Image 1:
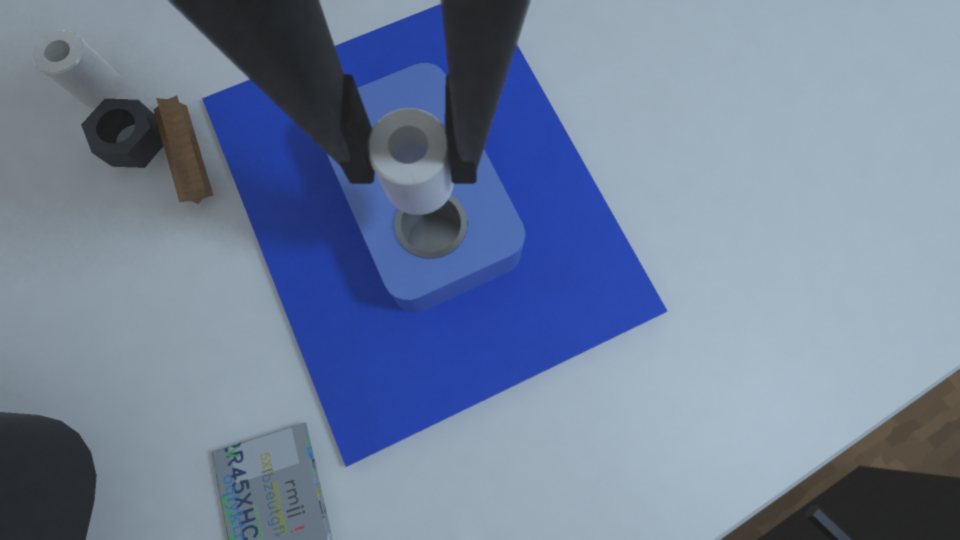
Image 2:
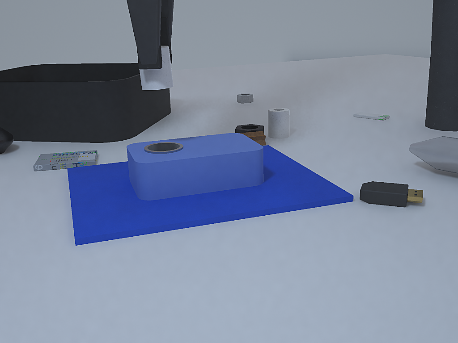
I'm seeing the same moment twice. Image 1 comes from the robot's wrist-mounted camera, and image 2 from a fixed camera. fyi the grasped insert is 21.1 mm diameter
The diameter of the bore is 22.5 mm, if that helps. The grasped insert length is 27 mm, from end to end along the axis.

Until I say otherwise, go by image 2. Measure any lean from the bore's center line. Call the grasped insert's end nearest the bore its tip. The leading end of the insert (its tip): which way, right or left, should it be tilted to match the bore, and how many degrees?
Left, 3.2°
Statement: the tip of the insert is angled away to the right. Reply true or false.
true
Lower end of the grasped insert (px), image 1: (418, 181)
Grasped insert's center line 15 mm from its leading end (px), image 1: (413, 162)
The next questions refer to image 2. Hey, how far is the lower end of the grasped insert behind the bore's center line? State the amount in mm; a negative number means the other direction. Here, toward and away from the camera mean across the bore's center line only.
0.5
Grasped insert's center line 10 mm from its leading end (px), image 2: (155, 72)
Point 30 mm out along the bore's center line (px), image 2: (160, 104)
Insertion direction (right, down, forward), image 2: [0.03, 0.95, 0.30]
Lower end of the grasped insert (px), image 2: (157, 87)
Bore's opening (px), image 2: (163, 146)
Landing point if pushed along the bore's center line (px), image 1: (430, 226)
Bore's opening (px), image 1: (430, 223)
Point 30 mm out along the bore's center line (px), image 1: (423, 191)
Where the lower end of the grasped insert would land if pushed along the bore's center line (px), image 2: (161, 146)
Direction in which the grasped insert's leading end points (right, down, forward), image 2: [0.08, 0.95, 0.30]
